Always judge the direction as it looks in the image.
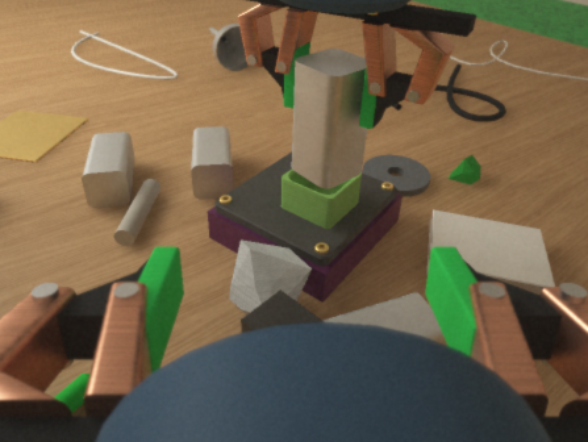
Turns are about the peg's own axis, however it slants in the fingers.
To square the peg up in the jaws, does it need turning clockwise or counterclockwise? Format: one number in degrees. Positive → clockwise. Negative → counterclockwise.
-19.6
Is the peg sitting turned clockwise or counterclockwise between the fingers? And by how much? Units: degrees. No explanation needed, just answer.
clockwise, 19.6 degrees
